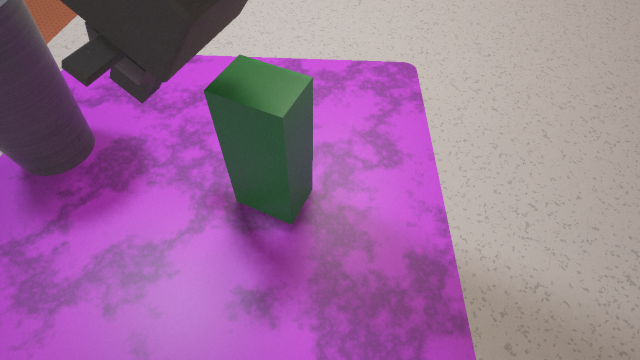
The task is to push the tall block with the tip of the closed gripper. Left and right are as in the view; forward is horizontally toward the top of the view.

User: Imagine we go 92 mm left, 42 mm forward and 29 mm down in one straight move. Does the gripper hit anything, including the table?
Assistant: Yes
